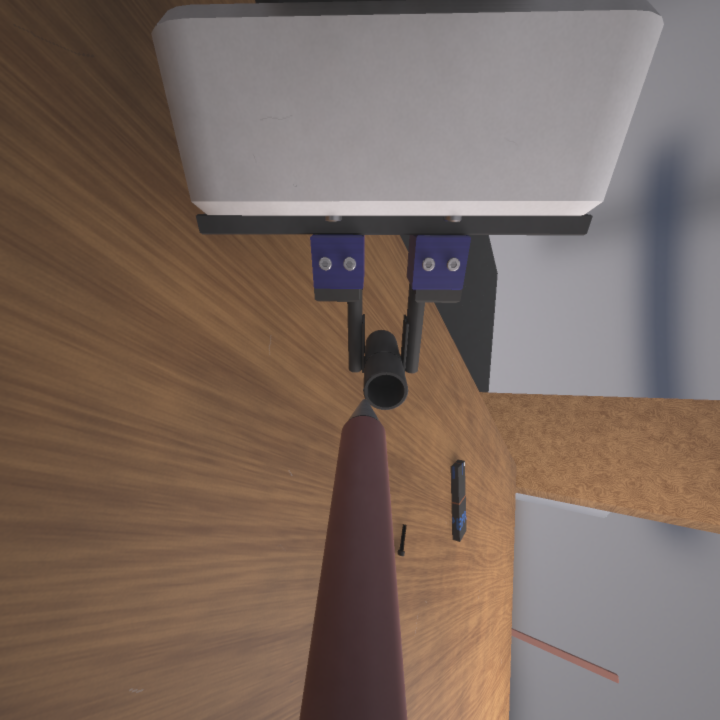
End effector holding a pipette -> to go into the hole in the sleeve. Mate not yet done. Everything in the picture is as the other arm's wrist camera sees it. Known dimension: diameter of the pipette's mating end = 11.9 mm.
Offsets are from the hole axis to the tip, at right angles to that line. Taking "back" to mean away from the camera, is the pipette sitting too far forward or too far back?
too far back
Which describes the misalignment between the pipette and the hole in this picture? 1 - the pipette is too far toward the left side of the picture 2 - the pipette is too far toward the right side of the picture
1
